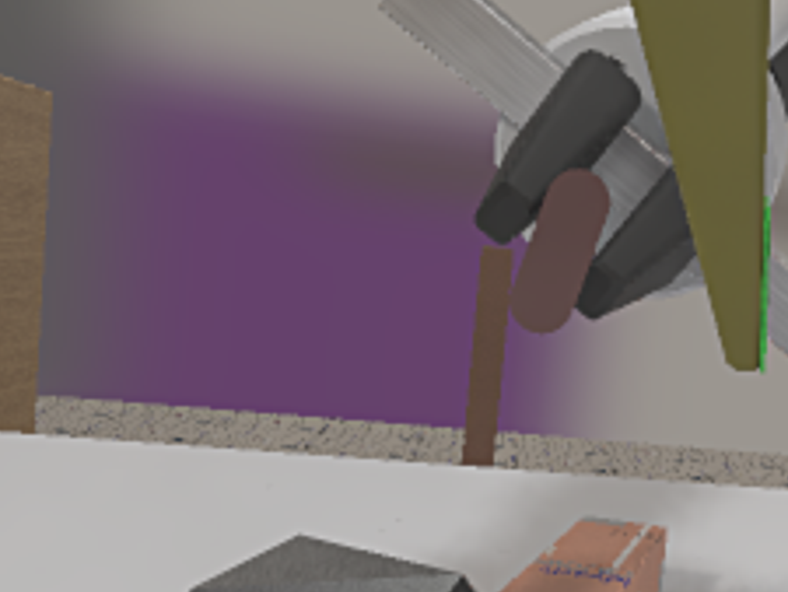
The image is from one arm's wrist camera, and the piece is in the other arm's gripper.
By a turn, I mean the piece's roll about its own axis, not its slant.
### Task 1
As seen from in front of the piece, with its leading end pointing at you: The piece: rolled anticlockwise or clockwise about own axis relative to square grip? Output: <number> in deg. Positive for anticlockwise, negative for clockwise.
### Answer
19

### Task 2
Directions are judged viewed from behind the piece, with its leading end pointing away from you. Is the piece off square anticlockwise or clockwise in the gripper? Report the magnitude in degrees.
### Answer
19° clockwise

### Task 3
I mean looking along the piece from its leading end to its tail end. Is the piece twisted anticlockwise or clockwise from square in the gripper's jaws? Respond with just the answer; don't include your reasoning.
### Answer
Anticlockwise

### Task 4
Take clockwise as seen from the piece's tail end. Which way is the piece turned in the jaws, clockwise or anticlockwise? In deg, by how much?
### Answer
19° clockwise
